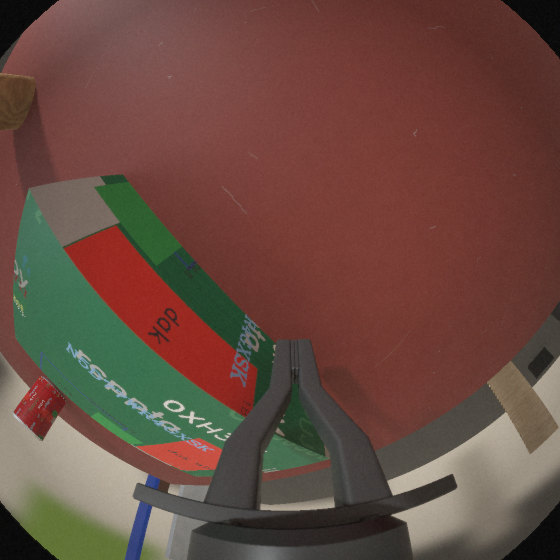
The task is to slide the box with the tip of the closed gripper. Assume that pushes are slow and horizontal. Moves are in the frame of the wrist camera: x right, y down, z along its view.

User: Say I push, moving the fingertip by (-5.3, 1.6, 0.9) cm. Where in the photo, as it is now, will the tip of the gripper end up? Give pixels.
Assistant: (201, 366)

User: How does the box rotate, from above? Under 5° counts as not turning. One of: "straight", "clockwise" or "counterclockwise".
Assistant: straight

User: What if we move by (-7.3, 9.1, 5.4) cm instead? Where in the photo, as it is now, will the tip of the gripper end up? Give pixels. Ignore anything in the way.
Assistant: (205, 420)

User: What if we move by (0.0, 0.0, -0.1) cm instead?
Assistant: (293, 348)

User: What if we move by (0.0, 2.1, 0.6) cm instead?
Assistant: (293, 379)
